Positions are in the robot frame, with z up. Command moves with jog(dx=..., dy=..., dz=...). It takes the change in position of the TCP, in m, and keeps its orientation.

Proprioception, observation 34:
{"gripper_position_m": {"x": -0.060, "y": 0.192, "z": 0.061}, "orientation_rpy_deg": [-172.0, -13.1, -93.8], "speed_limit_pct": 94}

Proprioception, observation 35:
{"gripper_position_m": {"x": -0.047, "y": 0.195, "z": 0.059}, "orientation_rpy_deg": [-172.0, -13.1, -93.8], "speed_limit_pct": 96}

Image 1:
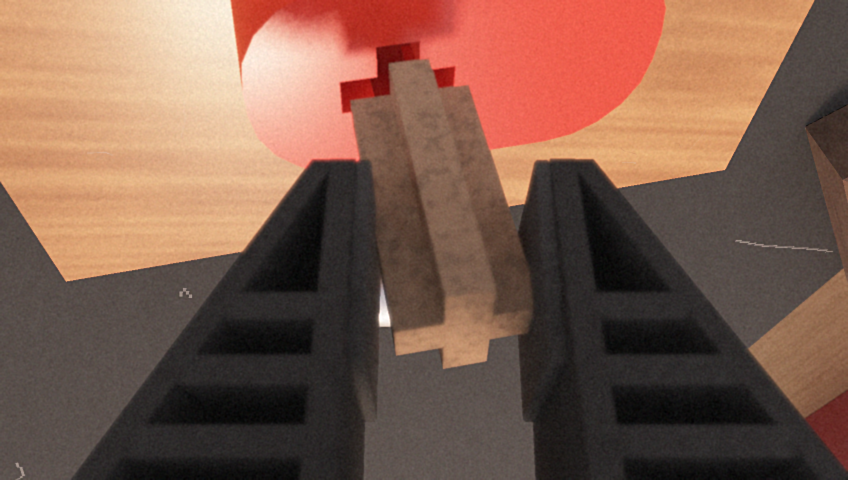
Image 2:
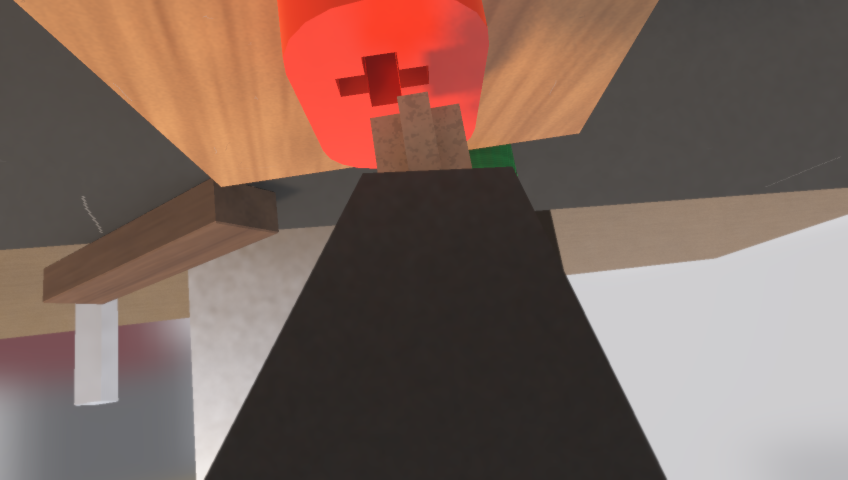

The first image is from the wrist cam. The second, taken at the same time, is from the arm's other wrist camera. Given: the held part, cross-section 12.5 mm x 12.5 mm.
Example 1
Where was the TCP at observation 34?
{"x": -0.060, "y": 0.192, "z": 0.061}
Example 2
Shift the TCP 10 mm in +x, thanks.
jog(dx=0.010, dy=0.000, dz=0.000)
